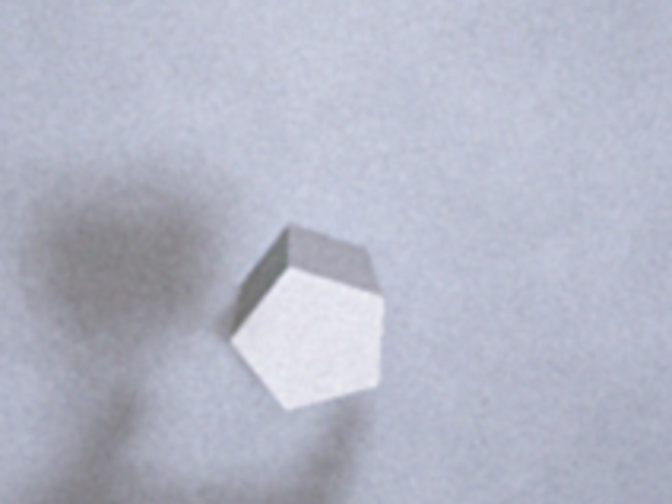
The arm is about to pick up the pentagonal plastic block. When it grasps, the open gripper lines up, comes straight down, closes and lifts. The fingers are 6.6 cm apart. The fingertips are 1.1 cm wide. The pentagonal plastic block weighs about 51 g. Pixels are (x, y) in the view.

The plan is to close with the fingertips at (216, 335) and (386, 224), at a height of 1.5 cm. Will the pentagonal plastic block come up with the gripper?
Yes
